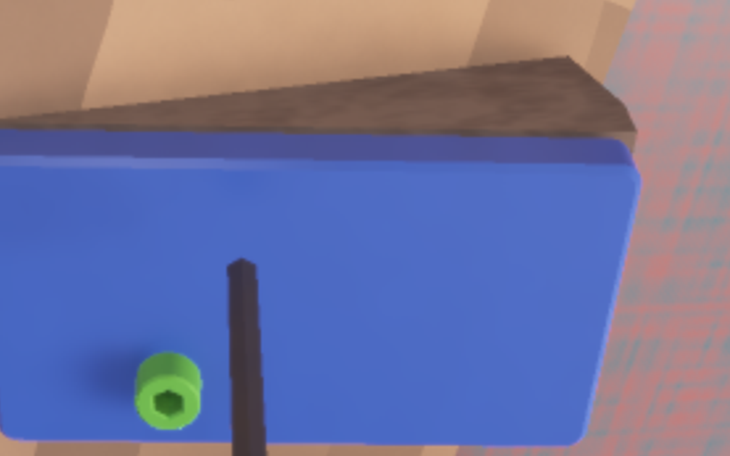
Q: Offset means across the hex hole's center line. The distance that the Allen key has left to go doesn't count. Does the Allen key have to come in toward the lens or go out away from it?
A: out

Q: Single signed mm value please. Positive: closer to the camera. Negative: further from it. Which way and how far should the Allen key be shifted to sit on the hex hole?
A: -25

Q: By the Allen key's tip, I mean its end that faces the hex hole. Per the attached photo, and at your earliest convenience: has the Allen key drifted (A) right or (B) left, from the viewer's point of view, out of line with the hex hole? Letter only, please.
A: A
